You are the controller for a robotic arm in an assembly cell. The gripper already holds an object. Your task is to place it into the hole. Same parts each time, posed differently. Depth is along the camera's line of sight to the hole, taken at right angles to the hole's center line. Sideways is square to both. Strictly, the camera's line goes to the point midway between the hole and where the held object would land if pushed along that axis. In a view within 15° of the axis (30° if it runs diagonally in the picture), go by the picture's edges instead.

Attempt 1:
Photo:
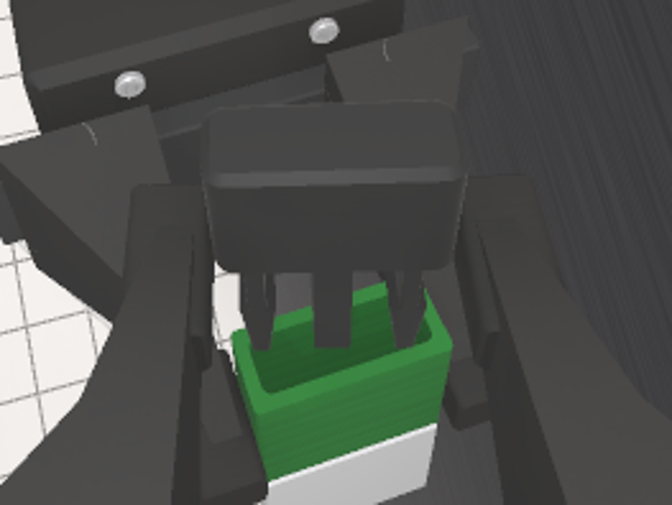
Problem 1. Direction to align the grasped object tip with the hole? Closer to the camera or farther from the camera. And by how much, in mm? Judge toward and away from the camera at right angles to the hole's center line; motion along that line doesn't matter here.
2 mm closer

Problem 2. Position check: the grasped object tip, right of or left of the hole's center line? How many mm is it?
1 mm left

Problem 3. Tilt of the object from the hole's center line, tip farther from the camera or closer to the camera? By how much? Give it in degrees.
1° farther

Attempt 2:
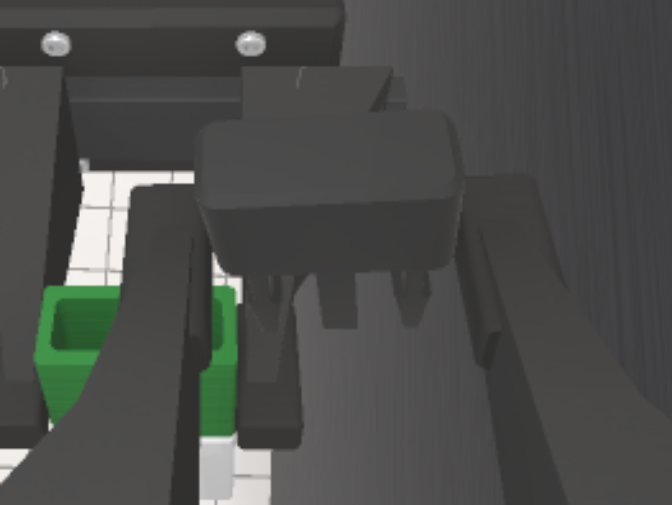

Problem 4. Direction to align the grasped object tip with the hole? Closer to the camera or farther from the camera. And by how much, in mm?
2 mm closer

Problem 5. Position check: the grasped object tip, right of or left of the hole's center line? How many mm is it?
27 mm right

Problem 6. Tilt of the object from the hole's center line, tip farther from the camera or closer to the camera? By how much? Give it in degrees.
8° farther

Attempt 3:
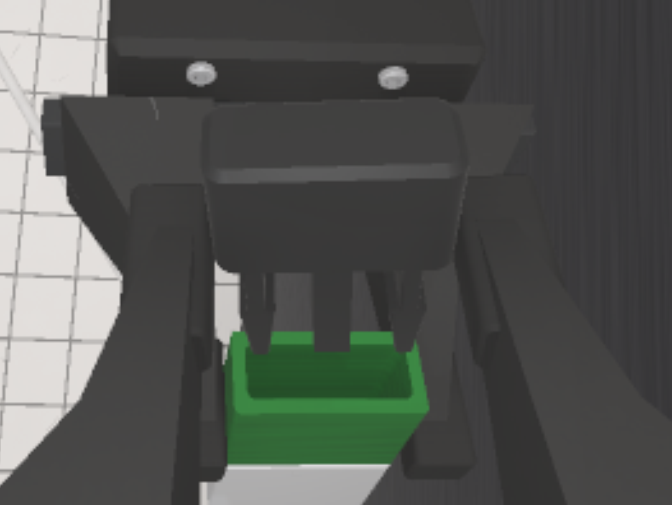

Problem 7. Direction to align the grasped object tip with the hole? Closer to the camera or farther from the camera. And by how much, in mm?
0 mm

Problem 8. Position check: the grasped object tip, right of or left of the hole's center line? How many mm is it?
2 mm left

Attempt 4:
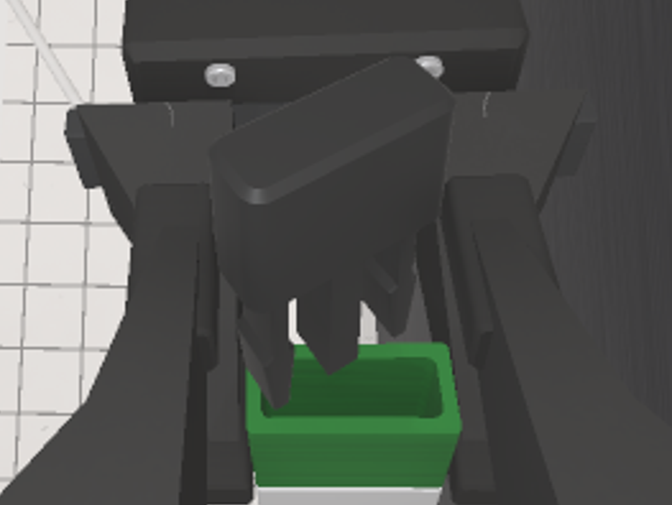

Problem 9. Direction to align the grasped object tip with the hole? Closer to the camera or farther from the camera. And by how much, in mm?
3 mm closer

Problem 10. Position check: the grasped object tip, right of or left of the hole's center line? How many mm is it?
3 mm left

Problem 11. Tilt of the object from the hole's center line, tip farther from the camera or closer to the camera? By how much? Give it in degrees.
10° closer

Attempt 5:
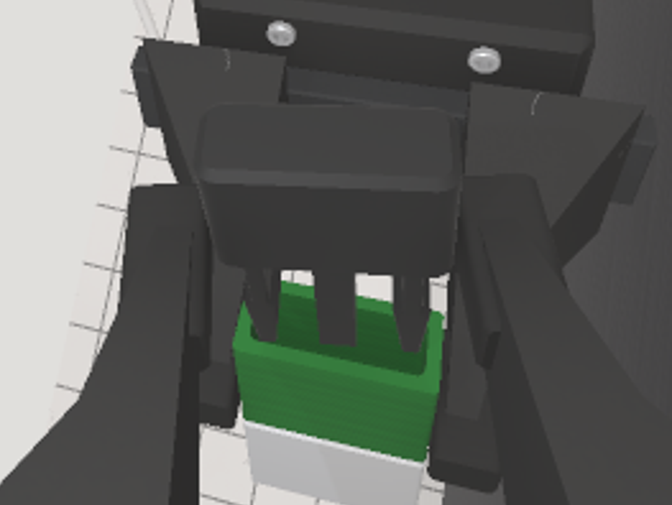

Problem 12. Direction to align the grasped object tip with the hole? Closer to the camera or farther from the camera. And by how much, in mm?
0 mm

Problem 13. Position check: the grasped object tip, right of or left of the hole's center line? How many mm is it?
0 mm

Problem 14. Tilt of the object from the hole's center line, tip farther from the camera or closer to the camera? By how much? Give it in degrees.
2° farther

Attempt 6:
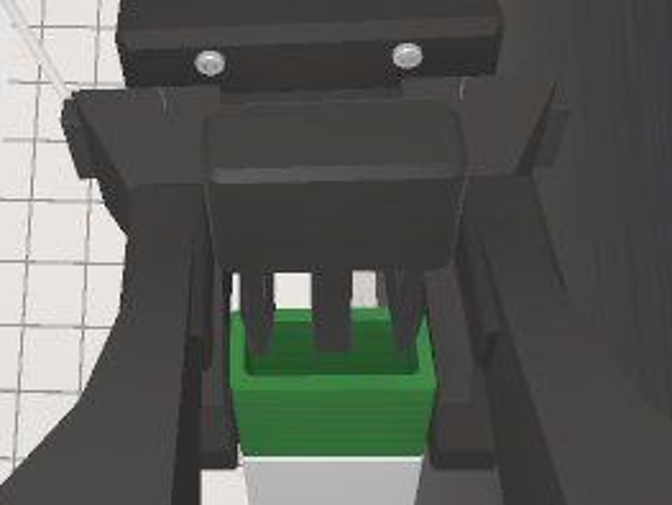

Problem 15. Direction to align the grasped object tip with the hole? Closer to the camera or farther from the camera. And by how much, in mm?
0 mm

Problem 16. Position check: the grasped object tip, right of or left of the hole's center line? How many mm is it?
0 mm

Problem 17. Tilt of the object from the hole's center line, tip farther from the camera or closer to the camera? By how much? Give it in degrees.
0°

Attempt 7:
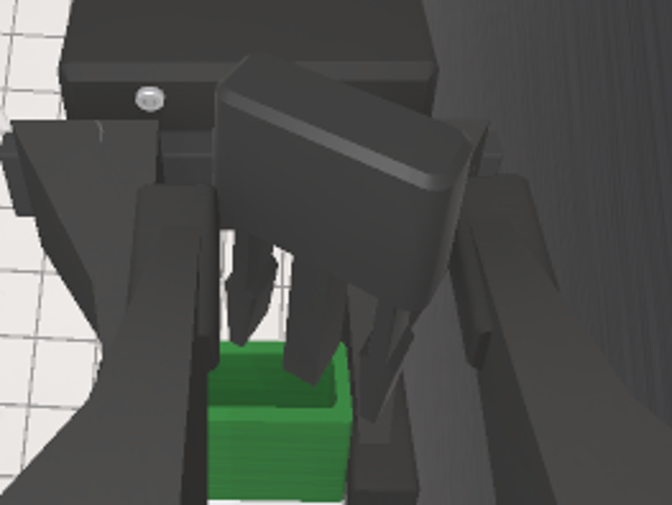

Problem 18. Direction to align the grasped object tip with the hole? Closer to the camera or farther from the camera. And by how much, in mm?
2 mm farther

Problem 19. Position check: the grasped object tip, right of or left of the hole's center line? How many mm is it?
8 mm right

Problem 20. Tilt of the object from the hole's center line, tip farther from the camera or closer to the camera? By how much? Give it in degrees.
6° closer

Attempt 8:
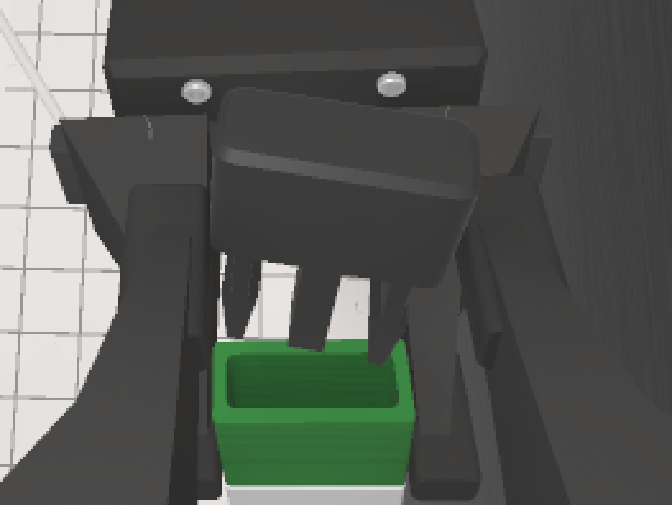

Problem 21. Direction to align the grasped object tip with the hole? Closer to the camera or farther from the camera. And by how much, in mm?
2 mm closer

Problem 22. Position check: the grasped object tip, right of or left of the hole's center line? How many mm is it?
0 mm

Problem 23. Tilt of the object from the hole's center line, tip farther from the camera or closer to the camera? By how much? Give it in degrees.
0°
